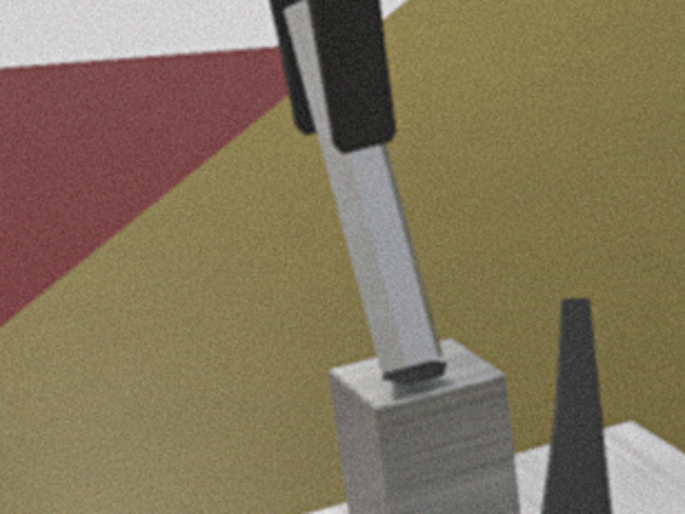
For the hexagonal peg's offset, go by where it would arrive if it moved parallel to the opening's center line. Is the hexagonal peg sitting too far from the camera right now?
No
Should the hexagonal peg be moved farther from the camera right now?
Yes
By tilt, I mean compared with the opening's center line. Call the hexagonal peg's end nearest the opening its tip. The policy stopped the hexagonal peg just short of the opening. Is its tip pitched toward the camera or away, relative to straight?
Its tip is pitched toward the camera.
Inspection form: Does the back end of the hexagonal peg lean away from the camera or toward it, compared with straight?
The back end leans 20.3° away from the camera.
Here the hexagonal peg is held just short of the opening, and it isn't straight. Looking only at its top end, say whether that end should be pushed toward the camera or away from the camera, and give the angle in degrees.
Toward the camera, 20.3°
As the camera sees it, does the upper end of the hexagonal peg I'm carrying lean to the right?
No
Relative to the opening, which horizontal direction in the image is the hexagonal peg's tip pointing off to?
Right
